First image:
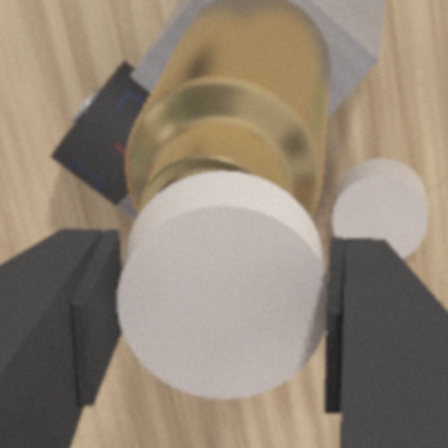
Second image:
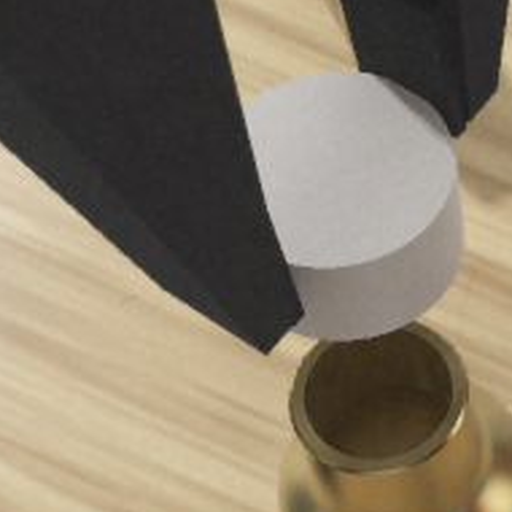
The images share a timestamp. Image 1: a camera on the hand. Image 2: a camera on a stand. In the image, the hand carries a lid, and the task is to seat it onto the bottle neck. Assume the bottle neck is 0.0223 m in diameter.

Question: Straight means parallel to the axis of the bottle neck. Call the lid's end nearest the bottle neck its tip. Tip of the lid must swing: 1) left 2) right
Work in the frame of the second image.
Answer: 2

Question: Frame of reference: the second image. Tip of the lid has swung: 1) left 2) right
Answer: 1

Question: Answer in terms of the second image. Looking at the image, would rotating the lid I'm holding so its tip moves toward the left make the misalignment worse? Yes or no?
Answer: Yes

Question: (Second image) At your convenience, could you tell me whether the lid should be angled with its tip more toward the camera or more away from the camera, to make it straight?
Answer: Away

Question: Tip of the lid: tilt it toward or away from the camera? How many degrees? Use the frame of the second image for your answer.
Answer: Away, 4°

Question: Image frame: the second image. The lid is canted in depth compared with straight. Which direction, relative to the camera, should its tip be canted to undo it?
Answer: Away from the camera

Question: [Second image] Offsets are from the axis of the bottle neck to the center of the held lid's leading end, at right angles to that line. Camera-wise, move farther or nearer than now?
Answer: Nearer

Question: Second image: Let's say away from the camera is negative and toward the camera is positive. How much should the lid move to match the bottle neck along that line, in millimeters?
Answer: +5.8 mm

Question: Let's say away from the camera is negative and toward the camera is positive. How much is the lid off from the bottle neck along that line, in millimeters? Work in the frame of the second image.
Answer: -5.8 mm

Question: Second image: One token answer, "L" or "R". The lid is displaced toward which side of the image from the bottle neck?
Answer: R

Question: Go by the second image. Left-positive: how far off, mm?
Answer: -1.7 mm
